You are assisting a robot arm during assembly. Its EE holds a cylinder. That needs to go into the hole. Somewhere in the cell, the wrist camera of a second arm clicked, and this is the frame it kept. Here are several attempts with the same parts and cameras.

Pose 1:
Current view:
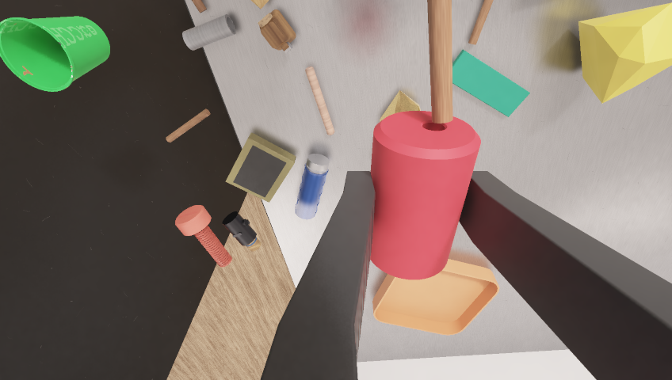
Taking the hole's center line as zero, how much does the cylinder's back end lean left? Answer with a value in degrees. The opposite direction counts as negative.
12
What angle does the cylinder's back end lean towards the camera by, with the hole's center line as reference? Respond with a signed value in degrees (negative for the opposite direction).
-5

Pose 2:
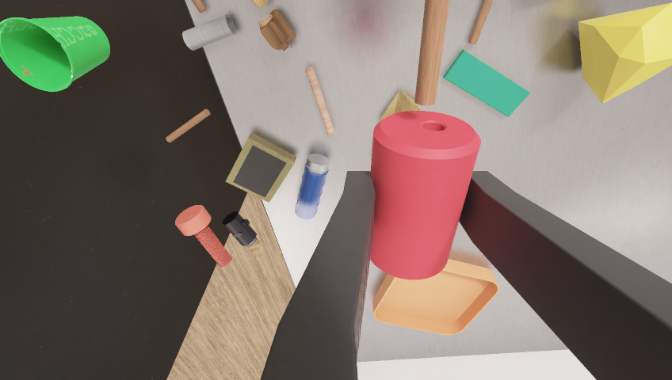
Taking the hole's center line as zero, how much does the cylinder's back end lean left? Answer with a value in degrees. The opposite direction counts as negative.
2
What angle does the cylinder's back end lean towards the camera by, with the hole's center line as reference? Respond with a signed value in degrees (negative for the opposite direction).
0
